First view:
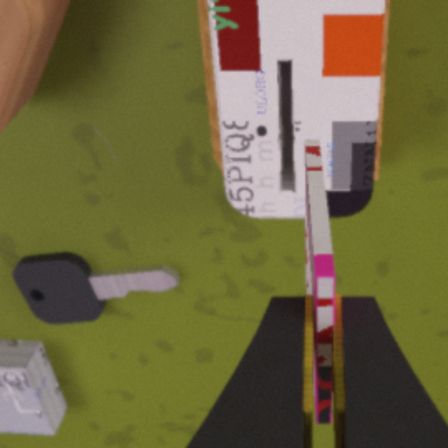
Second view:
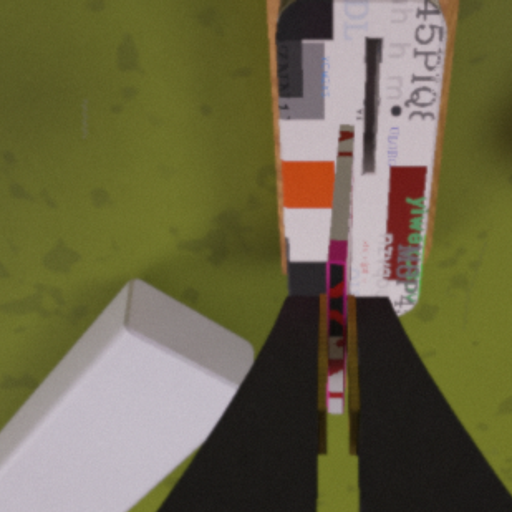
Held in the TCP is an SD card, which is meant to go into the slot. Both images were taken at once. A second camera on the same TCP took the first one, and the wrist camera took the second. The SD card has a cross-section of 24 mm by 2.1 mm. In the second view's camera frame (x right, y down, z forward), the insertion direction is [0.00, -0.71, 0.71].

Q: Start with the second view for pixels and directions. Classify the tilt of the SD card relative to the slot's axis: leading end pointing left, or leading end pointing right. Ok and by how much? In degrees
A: right, 2.9 deg
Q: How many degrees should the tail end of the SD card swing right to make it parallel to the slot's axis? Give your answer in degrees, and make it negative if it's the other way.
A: 2.9
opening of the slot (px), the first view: (286, 130)
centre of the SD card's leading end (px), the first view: (312, 214)
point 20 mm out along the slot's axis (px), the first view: (282, 188)
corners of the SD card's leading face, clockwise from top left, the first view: (304, 138), (319, 138), (319, 278), (306, 279)
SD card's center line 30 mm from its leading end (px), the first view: (323, 346)
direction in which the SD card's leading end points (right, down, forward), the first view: [-0.05, -0.70, 0.71]
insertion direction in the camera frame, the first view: [0.00, -0.71, 0.71]
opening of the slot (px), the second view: (371, 110)
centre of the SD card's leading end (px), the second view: (346, 200)
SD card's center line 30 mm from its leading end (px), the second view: (336, 334)
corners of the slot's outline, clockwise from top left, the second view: (366, 38), (381, 38), (375, 173), (362, 173)
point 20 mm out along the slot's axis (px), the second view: (376, 167)
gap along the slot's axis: 28.5 mm
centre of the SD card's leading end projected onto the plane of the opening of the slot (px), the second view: (343, 114)
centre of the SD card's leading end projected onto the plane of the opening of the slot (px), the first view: (313, 126)
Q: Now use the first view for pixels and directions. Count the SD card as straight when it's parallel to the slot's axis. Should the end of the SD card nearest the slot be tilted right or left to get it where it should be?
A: right
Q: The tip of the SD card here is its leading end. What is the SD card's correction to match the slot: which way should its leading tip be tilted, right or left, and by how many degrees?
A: Right, 2.9 degrees
